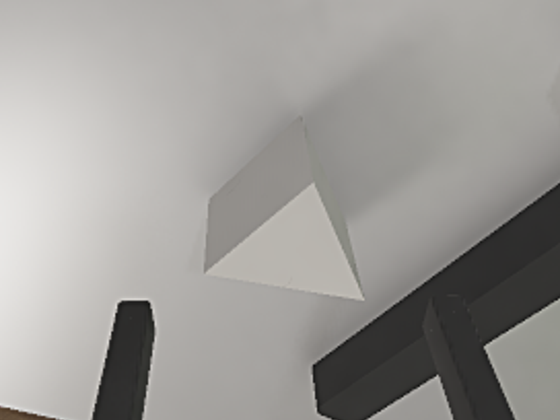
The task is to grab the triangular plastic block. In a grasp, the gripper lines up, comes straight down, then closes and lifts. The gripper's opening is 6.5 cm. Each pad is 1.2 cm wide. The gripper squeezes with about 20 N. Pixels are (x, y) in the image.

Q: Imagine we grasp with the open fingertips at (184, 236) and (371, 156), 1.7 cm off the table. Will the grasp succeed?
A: Yes
